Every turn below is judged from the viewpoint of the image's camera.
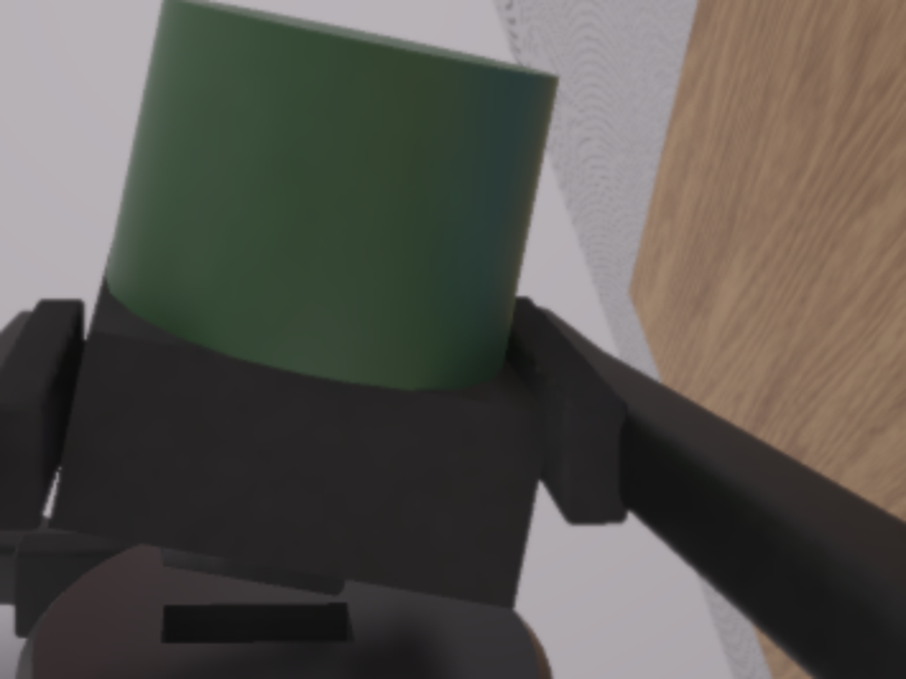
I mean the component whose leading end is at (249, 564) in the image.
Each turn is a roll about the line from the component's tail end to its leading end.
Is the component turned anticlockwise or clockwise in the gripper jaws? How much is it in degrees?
Anticlockwise, 2.2 deg
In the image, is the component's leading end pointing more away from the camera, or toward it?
Away
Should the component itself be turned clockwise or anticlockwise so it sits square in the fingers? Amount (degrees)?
Clockwise, 2.2 deg
